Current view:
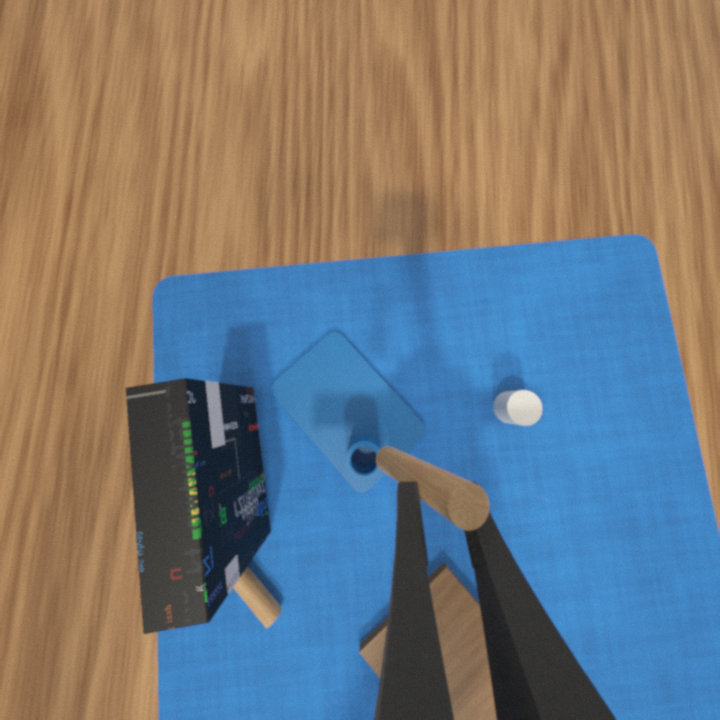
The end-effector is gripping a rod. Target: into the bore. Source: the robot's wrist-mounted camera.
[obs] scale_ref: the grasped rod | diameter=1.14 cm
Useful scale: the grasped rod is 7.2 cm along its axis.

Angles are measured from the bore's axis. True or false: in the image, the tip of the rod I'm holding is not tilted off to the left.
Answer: False

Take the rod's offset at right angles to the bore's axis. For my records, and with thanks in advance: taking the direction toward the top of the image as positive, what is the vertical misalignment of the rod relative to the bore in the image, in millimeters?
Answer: +4.7 mm

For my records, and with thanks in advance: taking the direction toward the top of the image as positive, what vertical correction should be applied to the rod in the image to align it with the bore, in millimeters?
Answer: -4.7 mm

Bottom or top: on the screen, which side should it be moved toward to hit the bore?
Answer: bottom

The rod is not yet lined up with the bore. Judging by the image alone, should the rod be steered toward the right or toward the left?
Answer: Toward the left
